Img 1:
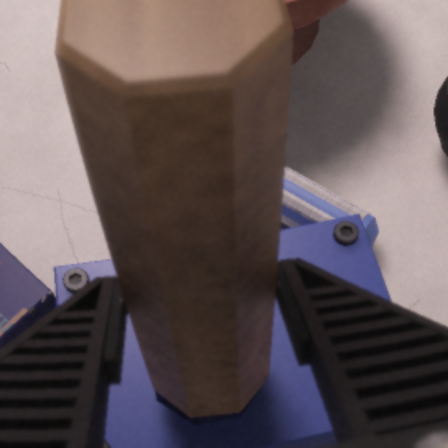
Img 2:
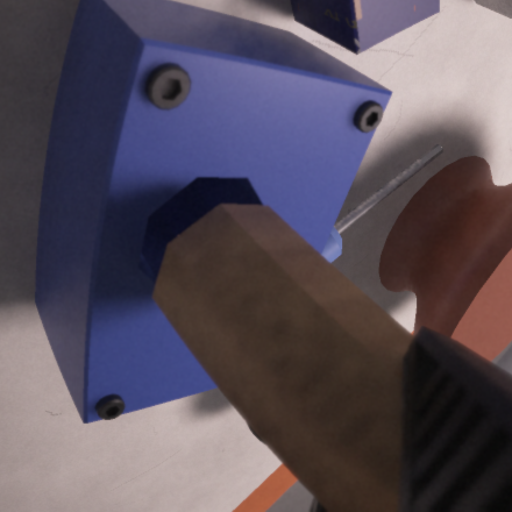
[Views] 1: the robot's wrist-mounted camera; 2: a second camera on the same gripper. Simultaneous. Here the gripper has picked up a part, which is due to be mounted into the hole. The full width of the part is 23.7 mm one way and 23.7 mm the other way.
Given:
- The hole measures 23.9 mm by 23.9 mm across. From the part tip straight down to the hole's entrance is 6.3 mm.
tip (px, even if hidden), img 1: (209, 364)
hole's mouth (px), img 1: (207, 370)
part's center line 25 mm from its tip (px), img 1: (202, 314)
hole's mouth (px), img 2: (205, 238)
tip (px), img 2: (217, 263)
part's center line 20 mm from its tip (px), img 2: (292, 345)
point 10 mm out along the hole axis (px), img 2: (233, 274)
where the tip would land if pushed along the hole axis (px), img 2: (200, 240)
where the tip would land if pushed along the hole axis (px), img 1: (210, 373)

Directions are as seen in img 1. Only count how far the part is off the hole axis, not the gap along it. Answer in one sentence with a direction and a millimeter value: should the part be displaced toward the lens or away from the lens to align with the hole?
It should be displaced 0.7 mm away from the lens.

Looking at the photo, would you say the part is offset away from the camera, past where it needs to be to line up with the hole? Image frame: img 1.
No

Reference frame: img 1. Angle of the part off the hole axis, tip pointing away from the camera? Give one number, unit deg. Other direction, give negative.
-3

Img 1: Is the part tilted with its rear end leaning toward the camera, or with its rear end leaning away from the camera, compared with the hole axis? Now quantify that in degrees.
3 degrees away

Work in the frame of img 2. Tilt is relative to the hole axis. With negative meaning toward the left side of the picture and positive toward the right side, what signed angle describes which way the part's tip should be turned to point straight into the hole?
+2°

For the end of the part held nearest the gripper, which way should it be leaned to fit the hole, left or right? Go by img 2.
left
